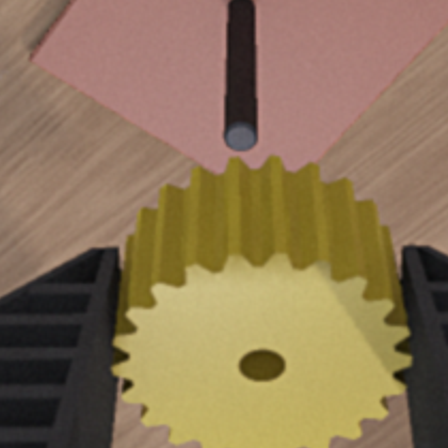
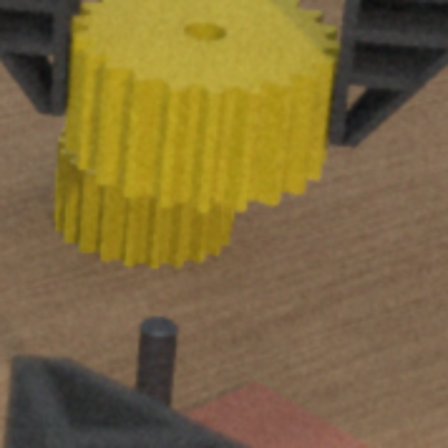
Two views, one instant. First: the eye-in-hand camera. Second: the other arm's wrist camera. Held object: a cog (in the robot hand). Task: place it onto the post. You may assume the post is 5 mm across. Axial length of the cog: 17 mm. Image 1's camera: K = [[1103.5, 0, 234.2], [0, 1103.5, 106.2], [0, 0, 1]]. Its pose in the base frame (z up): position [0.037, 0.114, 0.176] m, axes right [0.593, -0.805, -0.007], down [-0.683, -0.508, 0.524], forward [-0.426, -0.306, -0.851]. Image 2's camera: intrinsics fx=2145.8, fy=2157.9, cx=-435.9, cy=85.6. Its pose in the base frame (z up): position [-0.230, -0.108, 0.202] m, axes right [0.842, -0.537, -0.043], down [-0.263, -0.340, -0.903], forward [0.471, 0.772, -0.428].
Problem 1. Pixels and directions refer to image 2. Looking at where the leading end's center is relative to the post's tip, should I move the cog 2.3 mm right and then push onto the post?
Not yet. That move goes the wrong way. Tilt the cog's back end 2.7 degrees farther from the camera, pivoting on its leading end. Move the cog 2.3 mm left. Then push it straight on.
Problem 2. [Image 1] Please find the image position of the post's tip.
(240, 138)
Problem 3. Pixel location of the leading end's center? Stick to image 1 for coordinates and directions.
(258, 262)
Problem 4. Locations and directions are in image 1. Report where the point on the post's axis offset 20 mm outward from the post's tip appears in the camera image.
(240, 225)
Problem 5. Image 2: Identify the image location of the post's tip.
(159, 324)
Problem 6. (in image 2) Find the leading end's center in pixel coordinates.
(193, 146)
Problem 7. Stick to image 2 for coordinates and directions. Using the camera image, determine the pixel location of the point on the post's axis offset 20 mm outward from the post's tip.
(170, 193)
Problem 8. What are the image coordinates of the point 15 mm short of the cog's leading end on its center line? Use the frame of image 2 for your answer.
(203, 42)
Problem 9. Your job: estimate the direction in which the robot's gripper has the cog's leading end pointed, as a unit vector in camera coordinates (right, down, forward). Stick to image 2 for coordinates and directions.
[0.05, 0.88, 0.47]
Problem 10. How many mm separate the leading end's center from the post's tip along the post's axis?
27.3 mm
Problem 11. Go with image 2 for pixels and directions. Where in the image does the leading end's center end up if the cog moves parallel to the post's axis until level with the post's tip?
(176, 326)
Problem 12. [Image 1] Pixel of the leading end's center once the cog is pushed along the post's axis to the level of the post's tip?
(256, 139)
